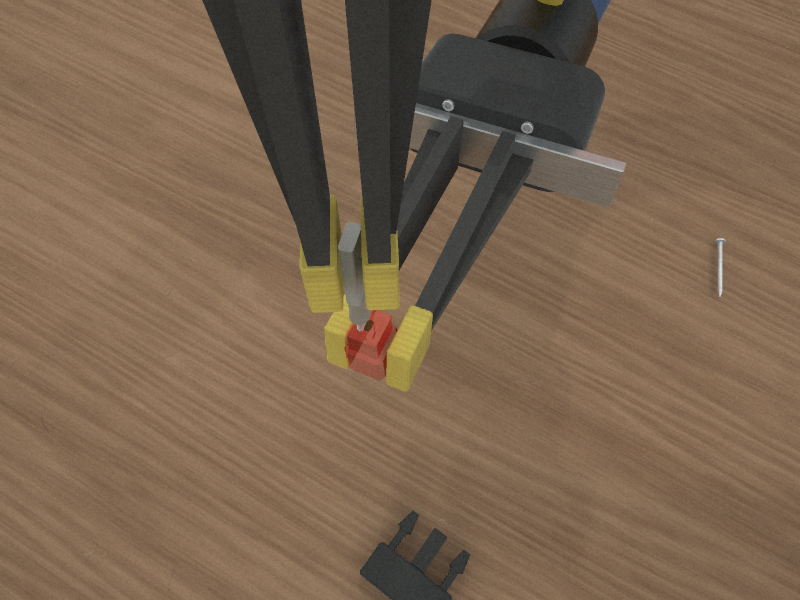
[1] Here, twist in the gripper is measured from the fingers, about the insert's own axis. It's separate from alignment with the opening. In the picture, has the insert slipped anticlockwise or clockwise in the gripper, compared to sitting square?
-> clockwise

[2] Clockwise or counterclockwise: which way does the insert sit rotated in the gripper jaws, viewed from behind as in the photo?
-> Clockwise

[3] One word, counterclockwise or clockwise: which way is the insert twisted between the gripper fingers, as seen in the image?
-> clockwise

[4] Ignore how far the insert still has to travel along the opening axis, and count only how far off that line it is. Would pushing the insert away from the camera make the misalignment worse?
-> No

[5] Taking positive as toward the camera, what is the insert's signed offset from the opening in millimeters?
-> +3.2 mm

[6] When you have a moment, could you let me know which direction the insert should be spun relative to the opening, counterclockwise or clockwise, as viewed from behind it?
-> Clockwise

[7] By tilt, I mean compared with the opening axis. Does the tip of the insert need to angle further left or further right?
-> Further right

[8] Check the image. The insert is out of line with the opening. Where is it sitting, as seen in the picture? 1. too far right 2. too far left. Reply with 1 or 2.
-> 2
